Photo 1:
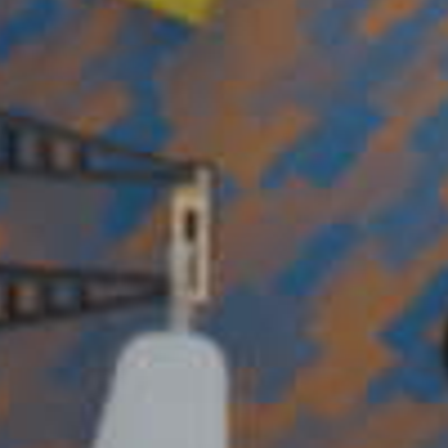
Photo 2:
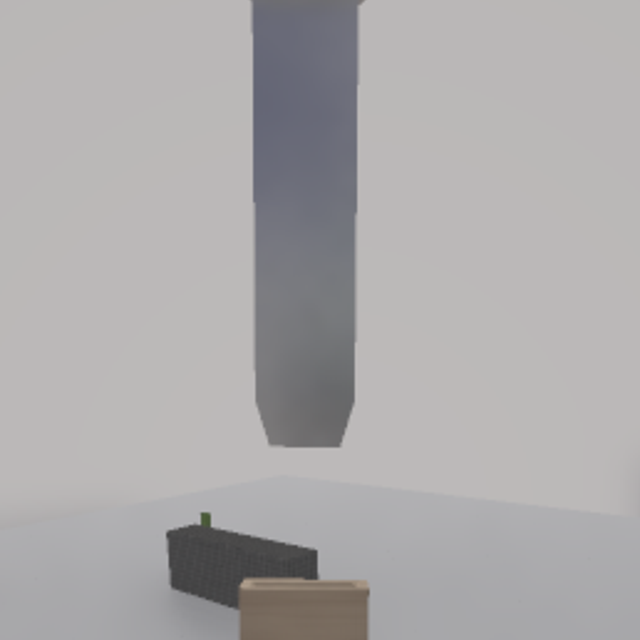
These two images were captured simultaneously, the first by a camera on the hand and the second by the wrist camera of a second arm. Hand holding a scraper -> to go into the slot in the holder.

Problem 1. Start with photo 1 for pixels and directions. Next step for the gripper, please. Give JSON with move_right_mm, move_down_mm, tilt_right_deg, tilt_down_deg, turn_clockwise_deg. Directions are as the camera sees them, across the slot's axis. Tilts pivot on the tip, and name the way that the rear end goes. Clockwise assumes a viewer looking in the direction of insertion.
{"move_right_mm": 0.0, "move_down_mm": 0.0, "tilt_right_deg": 0, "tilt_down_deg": 0, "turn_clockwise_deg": 0}
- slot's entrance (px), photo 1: (190, 250)
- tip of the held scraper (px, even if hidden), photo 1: (187, 276)
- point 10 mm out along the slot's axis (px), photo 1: (189, 260)
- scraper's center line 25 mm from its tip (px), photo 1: (182, 309)
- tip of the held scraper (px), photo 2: (305, 446)
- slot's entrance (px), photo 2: (304, 583)
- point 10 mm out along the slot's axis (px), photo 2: (305, 529)
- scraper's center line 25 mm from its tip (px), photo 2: (305, 301)
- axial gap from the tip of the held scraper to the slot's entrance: 24.7 mm
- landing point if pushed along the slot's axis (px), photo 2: (304, 583)
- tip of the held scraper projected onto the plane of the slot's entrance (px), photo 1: (190, 250)
